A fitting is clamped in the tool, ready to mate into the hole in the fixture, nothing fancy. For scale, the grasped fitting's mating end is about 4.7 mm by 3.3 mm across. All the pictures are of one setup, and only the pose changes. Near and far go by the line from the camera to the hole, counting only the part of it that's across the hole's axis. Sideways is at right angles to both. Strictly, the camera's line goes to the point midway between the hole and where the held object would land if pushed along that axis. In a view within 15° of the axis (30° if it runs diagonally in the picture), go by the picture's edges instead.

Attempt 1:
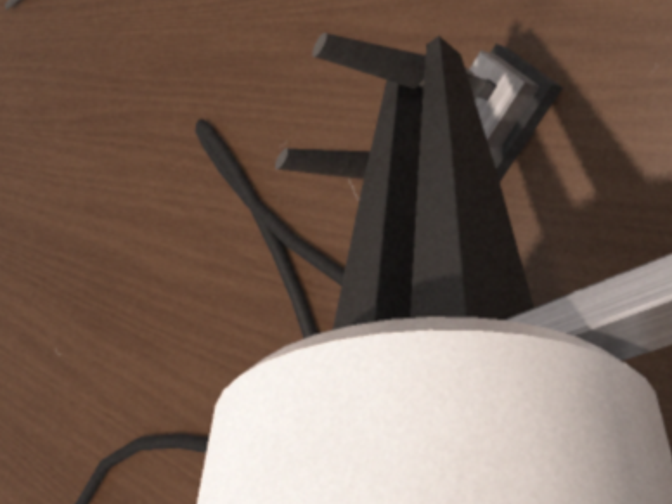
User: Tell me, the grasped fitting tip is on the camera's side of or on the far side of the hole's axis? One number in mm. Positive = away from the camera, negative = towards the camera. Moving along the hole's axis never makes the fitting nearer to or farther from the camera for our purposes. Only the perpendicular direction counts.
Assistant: 0.0
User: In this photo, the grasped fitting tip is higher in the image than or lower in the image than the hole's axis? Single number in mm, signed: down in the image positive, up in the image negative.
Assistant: 0.1
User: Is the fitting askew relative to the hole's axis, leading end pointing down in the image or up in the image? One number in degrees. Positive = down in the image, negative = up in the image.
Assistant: 0.0
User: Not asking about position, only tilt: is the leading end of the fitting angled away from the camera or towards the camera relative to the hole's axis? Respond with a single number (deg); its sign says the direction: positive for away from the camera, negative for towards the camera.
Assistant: 0.0
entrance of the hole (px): (487, 89)
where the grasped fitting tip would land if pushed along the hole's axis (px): (487, 89)
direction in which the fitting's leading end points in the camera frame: [0.60, 0.13, 0.79]

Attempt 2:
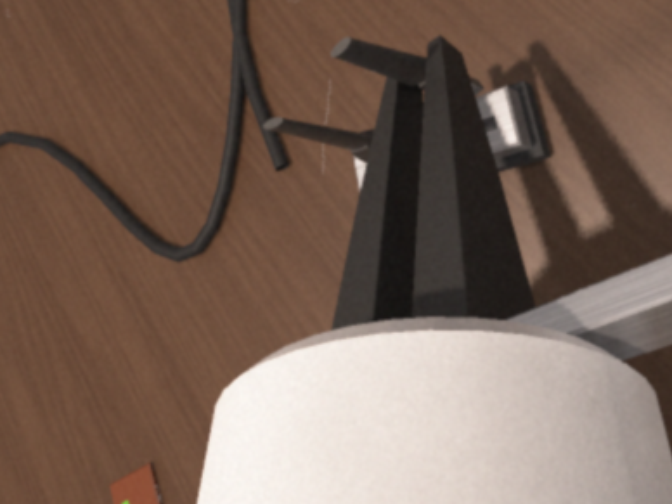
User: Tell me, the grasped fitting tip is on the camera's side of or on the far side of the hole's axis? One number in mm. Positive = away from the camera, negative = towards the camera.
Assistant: 6.6
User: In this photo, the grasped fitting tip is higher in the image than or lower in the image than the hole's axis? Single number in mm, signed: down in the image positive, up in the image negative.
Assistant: -7.8
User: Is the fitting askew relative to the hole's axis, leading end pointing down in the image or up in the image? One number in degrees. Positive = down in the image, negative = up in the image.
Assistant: -3.5
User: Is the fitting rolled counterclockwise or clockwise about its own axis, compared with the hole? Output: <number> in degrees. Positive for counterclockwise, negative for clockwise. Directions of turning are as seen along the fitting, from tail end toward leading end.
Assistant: 20.5
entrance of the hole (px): (488, 124)
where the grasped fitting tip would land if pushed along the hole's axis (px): (479, 91)
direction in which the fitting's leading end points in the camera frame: [0.48, 0.12, 0.87]

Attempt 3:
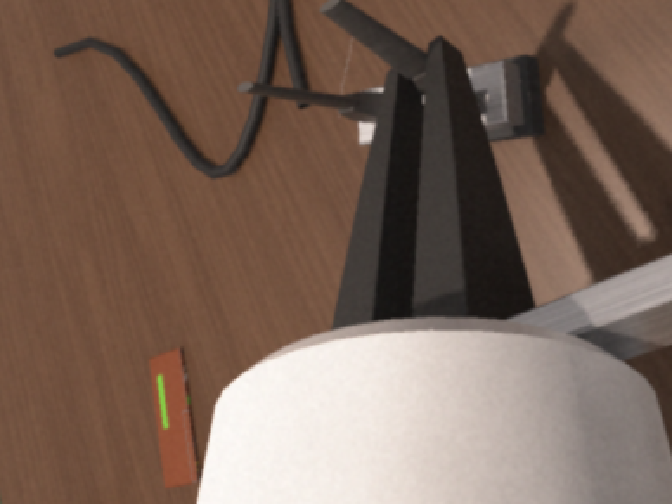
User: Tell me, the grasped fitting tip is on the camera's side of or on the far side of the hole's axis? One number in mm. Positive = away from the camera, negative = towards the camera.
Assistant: -1.1
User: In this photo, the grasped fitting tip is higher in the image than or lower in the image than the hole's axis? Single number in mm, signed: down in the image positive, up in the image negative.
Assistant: 3.6
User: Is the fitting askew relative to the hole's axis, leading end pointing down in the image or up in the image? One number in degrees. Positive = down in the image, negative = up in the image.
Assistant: 13.4
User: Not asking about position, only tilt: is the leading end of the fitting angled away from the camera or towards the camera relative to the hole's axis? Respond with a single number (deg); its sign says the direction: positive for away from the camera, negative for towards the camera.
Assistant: 0.5
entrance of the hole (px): (479, 97)
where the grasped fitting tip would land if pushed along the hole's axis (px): (480, 110)
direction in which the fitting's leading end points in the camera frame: [0.53, 0.34, 0.78]

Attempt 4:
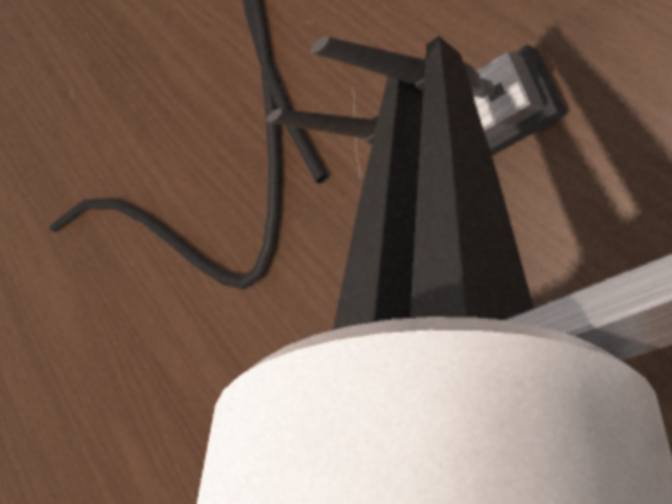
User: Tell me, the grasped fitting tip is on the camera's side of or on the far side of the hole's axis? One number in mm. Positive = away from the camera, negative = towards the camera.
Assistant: 0.0
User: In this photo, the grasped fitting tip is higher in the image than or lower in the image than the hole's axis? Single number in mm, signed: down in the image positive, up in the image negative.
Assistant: 0.0
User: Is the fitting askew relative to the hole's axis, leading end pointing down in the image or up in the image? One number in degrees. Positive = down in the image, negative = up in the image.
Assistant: 0.0
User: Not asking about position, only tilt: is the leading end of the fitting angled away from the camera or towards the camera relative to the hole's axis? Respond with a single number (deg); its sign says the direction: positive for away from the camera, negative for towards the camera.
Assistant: 0.0
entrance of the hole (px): (495, 92)
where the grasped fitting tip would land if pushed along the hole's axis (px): (495, 92)
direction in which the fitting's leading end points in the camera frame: [0.60, 0.13, 0.79]

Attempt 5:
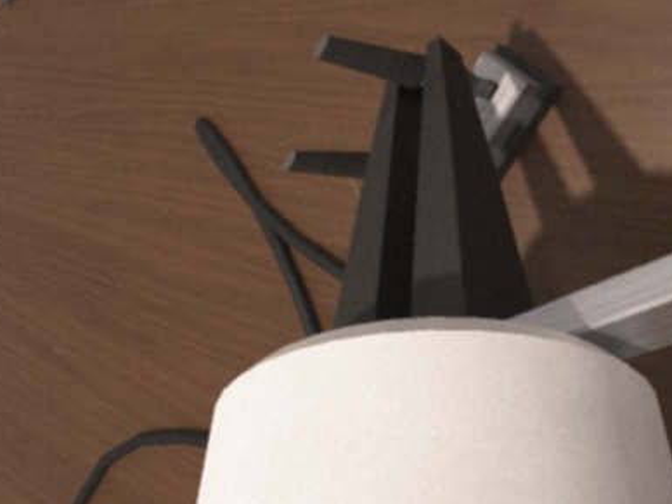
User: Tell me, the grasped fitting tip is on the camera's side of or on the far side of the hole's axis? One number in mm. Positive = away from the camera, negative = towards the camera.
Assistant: 0.0
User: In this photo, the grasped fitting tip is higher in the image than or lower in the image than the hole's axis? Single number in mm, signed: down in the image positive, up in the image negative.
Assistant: 0.0
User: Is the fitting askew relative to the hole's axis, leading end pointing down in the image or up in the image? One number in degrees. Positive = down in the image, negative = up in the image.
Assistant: 0.0
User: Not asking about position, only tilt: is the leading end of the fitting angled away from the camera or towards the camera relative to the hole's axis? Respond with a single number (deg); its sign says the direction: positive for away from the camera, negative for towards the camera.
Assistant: -0.1
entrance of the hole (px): (490, 90)
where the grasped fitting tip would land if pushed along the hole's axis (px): (490, 90)
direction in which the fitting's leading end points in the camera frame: [0.59, 0.12, 0.80]

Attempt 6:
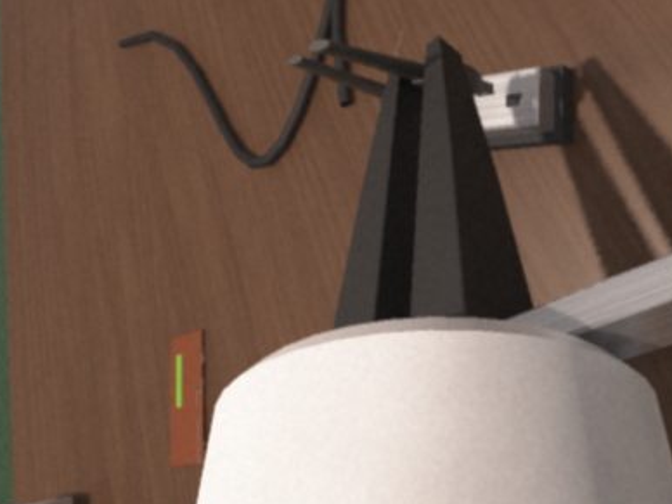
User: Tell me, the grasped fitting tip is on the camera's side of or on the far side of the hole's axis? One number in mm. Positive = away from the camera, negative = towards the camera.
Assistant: 1.4
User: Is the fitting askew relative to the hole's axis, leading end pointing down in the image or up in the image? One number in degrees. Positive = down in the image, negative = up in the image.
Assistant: -4.4
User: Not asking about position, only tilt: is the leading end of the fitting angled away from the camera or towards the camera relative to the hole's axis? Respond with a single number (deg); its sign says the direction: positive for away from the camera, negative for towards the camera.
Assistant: 5.0
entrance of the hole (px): (513, 100)
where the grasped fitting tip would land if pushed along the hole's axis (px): (509, 99)
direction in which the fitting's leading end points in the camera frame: [0.60, 0.13, 0.79]

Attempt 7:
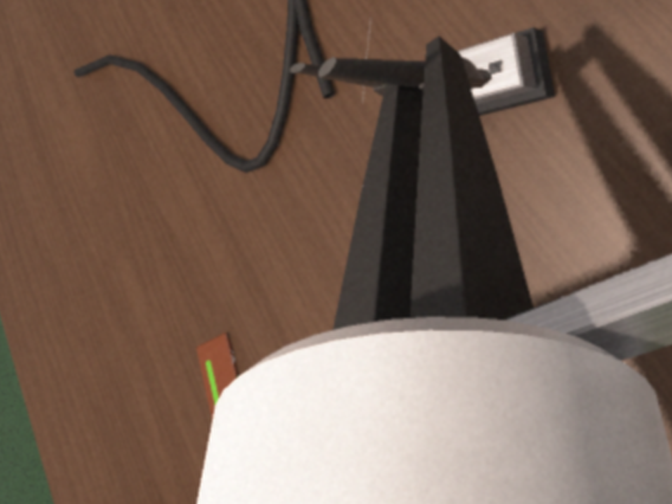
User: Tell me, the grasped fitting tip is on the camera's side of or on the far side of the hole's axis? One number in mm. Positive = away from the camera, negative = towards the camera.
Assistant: -9.8
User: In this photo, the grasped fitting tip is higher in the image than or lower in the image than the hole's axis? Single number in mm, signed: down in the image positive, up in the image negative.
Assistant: 4.1
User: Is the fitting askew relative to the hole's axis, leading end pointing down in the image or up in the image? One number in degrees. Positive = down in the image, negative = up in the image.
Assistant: -3.6
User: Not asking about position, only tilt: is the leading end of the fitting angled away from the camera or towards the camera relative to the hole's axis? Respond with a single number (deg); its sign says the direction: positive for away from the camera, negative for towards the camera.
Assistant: 2.5
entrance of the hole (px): (496, 67)
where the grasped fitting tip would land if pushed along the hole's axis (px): (520, 86)
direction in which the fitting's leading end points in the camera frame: [0.57, 0.02, 0.82]

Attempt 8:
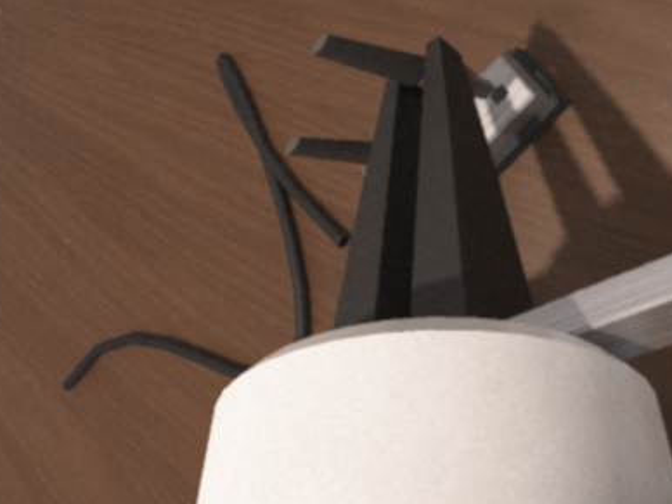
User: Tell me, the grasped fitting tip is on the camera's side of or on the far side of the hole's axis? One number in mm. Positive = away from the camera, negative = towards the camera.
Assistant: -0.1
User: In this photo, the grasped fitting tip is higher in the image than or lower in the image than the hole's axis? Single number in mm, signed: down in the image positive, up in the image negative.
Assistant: -0.3
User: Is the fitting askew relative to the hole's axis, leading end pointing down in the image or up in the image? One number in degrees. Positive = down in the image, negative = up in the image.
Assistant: 0.2
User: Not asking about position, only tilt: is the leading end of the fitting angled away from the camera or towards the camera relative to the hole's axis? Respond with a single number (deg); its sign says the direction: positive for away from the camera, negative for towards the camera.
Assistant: -0.2
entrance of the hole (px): (499, 94)
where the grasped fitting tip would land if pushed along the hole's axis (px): (500, 93)
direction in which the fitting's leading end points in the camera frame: [0.60, 0.14, 0.79]
